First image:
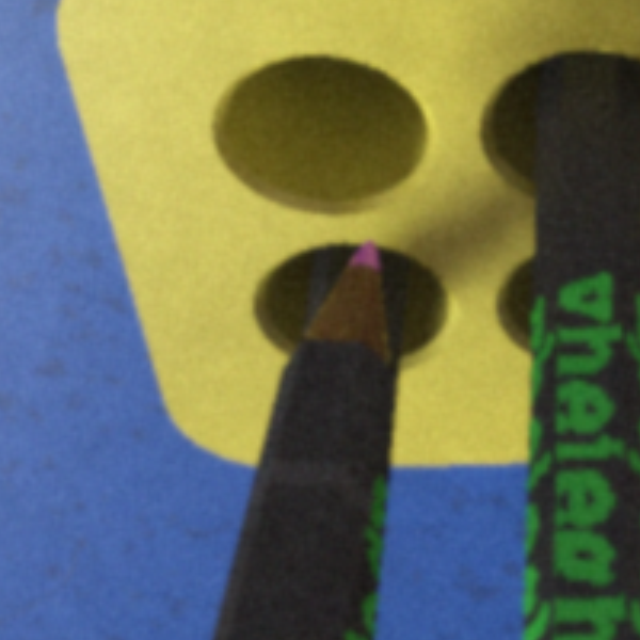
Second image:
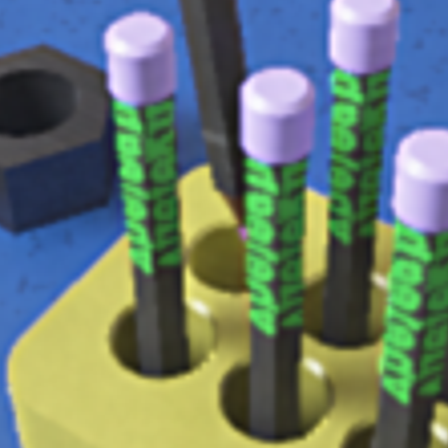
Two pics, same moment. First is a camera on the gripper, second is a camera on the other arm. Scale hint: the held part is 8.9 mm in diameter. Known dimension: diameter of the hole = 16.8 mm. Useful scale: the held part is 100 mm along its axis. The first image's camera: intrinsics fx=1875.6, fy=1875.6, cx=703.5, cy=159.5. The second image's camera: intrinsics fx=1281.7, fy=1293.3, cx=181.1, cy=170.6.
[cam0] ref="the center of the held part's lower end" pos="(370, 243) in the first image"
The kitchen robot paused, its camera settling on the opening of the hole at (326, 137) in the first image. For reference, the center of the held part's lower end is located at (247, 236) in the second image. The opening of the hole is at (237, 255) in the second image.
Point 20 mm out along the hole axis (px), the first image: (299, 321)
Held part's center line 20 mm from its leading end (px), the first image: (321, 451)
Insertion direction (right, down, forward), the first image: [-0.04, -0.70, 0.71]
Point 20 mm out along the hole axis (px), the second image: (235, 169)
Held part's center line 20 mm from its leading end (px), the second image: (232, 145)
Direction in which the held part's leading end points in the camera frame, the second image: [0.15, 0.74, 0.65]
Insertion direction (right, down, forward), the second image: [0.04, 0.74, 0.67]
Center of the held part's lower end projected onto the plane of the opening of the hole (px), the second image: (247, 275)
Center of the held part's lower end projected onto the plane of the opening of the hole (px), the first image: (379, 162)
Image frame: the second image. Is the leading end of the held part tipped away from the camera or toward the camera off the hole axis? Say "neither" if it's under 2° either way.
neither
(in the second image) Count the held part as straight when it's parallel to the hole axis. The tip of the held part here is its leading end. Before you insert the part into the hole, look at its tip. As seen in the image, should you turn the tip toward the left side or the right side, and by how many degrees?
The left side, 6 degrees
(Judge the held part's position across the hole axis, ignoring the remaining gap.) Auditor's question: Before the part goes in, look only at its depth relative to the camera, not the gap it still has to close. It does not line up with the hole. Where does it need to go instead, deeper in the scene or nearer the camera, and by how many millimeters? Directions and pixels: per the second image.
Deeper in the scene, 4.7 mm
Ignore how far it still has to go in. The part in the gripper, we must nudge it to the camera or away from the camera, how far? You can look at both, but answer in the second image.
Away from the camera, 4.7 mm.
